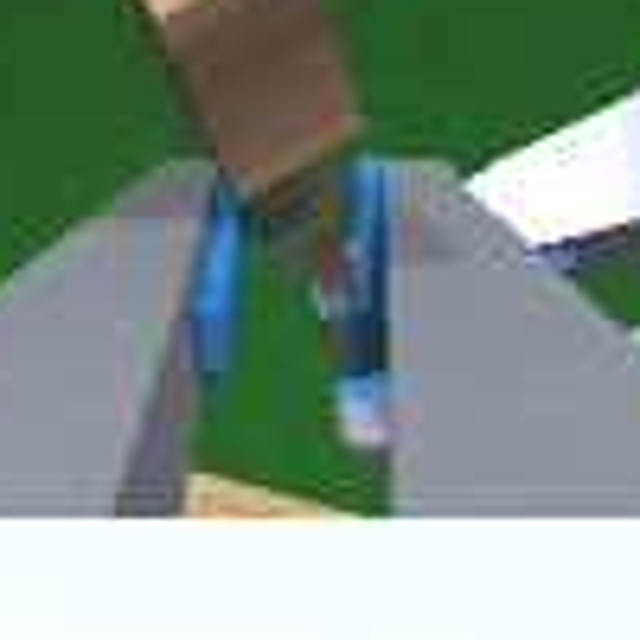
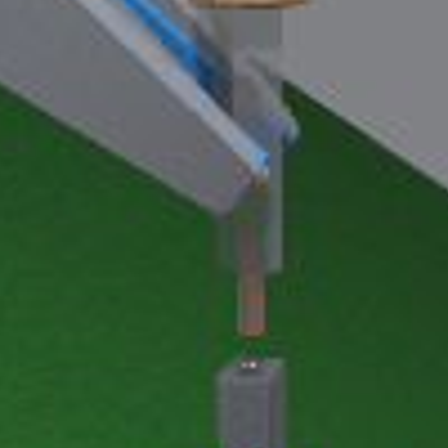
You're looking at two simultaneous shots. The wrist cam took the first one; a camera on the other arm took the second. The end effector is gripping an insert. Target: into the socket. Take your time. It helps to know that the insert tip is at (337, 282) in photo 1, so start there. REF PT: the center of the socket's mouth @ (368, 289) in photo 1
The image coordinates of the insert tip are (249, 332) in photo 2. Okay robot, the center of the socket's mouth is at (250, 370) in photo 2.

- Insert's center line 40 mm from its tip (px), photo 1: (250, 58)
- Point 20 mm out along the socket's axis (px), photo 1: (361, 194)
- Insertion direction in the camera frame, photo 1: [0.05, 0.36, 0.93]
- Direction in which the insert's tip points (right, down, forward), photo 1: [0.15, 0.36, 0.92]
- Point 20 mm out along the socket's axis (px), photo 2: (243, 172)
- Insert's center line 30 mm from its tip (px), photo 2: (246, 19)
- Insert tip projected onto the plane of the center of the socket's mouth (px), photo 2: (250, 361)
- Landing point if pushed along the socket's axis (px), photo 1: (338, 295)

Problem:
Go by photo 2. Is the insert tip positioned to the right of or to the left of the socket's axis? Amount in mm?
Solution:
0 mm

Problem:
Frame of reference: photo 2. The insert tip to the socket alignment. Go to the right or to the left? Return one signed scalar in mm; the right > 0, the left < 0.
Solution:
0

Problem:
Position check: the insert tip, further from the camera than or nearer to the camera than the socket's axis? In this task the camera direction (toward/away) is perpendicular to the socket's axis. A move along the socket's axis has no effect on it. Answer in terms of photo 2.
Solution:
Further

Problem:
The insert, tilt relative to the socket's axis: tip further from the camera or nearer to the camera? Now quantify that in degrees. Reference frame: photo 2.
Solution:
Nearer, 6°

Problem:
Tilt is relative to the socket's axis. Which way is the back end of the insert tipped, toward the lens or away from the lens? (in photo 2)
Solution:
Away from the lens

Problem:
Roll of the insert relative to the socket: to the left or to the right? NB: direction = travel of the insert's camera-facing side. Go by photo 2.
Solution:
Right

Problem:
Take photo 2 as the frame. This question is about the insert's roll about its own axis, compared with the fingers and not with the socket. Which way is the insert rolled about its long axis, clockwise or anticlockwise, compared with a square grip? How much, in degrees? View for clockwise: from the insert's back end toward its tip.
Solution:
Can't tell exactly from this view: probably between 22° anticlockwise and 57° anticlockwise. I'd look again from closer, or from another side.

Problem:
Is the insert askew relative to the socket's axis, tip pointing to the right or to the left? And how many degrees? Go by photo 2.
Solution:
Left, 1°

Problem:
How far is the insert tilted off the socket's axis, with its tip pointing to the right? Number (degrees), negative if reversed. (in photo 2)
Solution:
-1
